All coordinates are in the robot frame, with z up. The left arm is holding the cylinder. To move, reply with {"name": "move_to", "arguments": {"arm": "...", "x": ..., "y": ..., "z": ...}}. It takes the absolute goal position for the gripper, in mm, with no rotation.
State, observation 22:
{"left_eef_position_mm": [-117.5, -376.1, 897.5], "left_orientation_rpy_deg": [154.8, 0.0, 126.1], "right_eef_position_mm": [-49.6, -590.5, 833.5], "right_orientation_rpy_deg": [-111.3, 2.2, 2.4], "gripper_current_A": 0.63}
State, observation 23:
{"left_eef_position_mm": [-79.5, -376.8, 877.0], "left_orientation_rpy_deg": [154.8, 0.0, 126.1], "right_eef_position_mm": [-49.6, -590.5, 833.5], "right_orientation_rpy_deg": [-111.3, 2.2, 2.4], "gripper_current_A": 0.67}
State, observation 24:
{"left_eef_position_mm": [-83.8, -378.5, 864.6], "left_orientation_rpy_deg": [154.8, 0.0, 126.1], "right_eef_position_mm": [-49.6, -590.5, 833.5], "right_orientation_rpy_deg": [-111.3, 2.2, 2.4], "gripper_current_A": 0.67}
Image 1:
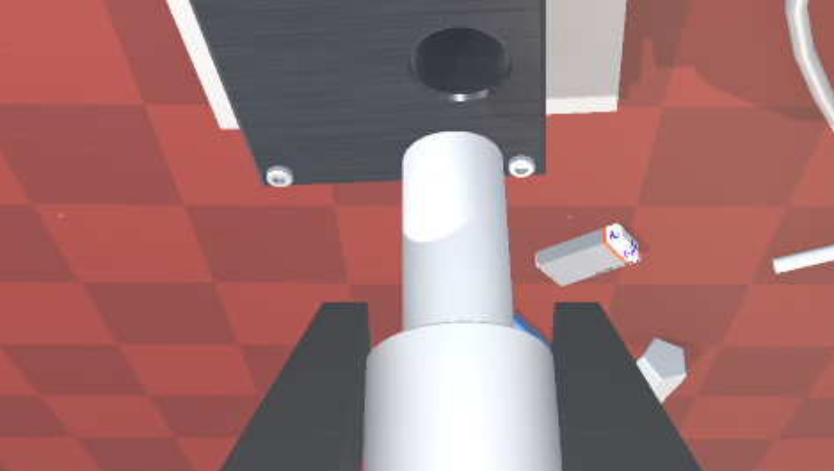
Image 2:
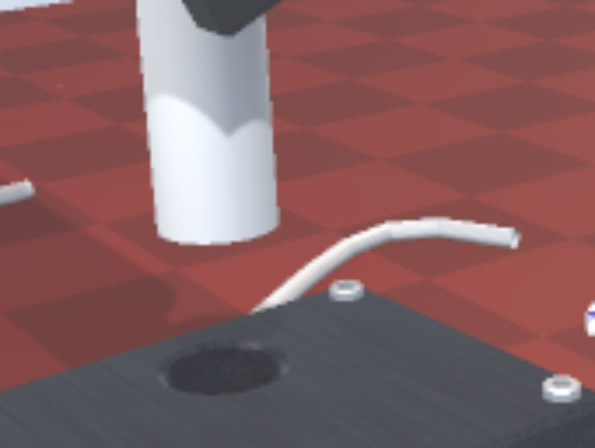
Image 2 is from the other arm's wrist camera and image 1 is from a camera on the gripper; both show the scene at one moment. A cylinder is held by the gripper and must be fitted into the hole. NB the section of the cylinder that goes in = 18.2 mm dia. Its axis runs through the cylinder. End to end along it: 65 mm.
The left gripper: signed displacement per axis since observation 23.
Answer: [-4.3, -1.7, -12.4]
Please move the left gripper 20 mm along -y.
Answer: {"name": "move_to", "arguments": {"arm": "left", "x": -83.8, "y": -398.5, "z": 864.6}}
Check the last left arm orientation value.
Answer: [154.8, 0.0, 126.1]
